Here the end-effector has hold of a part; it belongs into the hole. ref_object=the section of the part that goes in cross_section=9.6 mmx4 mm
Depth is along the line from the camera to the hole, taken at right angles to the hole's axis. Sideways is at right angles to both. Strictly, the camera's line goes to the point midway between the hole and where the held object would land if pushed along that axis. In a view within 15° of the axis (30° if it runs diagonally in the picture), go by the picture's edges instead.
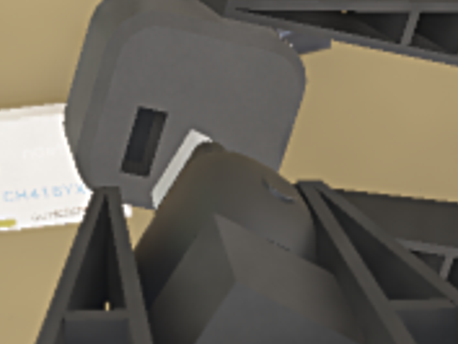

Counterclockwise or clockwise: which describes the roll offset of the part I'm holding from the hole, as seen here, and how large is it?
Clockwise, 14°.
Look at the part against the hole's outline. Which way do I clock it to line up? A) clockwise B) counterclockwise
B
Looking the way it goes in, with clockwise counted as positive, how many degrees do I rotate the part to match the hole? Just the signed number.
-14
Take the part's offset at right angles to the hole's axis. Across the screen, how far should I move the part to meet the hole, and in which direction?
3.2 mm to the left
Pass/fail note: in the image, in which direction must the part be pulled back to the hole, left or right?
Left
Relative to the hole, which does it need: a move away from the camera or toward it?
away
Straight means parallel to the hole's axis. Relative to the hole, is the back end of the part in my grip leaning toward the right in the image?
No
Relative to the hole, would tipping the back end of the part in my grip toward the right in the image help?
Yes
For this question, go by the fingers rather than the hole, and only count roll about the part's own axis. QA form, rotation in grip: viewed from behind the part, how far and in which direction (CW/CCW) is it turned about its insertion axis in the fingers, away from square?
31° CW
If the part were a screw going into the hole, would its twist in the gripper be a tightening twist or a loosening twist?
It would be a tightening twist of 31 degrees.
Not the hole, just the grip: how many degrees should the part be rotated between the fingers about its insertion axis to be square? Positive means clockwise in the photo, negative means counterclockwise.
-31°
